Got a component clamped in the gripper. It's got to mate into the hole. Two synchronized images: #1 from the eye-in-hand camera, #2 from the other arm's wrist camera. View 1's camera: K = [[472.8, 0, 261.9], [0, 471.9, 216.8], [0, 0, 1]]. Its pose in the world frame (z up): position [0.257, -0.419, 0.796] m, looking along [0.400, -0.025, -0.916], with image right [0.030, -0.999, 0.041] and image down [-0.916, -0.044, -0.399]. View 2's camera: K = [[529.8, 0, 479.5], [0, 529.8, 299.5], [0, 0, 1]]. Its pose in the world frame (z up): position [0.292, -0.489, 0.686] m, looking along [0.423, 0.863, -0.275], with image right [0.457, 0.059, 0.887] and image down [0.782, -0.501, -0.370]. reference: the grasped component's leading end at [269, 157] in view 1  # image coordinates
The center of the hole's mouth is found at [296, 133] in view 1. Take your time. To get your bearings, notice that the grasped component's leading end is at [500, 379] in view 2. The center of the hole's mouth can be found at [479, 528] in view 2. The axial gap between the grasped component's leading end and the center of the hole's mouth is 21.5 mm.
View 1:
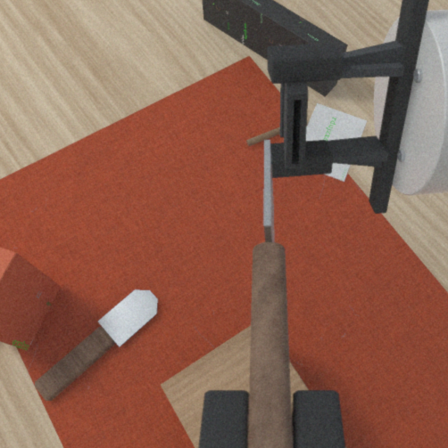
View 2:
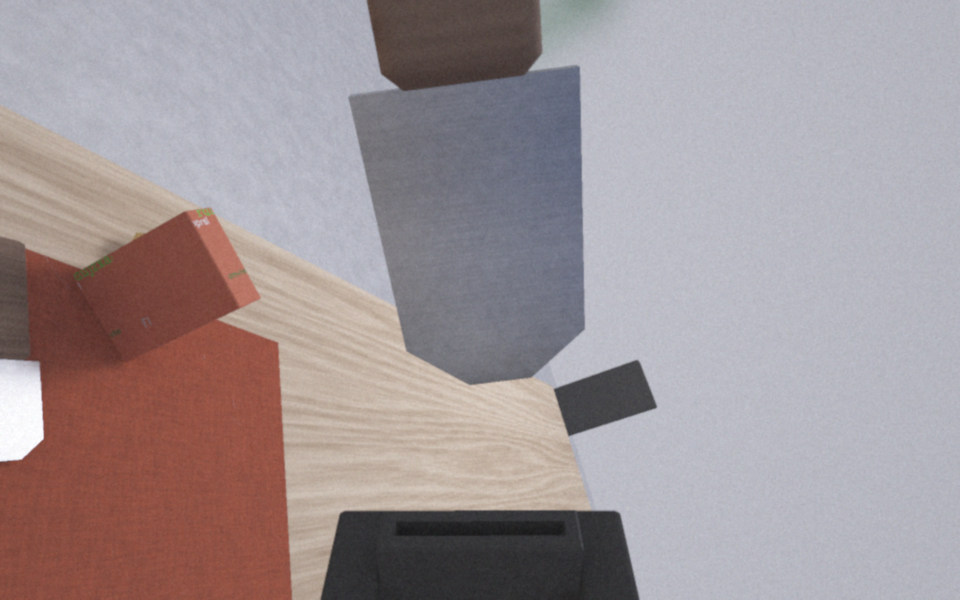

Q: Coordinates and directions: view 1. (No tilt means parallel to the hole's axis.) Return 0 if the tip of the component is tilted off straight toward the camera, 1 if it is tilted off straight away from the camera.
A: 0
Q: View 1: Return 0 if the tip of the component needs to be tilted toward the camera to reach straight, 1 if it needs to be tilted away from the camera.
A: 1
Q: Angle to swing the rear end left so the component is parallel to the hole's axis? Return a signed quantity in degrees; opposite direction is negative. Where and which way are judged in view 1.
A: 0
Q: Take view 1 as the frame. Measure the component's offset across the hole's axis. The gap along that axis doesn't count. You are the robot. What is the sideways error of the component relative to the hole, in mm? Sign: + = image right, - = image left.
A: -10 mm
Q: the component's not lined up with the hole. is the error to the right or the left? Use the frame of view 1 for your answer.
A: to the left
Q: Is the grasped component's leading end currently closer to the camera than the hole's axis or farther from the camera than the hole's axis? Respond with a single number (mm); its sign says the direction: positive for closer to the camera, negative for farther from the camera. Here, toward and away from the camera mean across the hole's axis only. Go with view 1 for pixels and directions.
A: 4
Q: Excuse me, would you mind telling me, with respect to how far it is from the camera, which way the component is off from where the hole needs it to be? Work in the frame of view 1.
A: Too near the camera
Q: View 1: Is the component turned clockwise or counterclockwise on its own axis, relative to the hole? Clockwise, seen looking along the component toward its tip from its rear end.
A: counterclockwise
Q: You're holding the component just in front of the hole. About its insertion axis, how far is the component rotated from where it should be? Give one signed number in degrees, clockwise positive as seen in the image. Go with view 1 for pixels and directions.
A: -3°
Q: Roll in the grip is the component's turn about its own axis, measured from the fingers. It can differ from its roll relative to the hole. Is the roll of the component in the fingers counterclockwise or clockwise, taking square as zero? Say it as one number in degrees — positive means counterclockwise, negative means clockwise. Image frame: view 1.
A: 2
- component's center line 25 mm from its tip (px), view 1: [269, 211]
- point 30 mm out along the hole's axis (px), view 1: [300, 179]
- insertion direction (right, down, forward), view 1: [0.01, -0.63, 0.78]
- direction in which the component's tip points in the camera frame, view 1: [0.00, -0.72, 0.70]
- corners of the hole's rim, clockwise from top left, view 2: [395, 521], [564, 520], [566, 535], [393, 536]
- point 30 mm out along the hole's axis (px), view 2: [479, 377]
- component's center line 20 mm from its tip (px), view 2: [485, 263]
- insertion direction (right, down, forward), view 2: [0.00, 0.86, 0.50]
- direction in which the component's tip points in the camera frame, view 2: [0.11, 0.86, 0.50]
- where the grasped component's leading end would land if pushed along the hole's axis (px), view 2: [497, 477]
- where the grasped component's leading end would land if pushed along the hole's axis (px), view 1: [268, 126]
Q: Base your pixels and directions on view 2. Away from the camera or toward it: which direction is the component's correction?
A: Toward the camera.
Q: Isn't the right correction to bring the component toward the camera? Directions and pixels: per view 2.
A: Yes
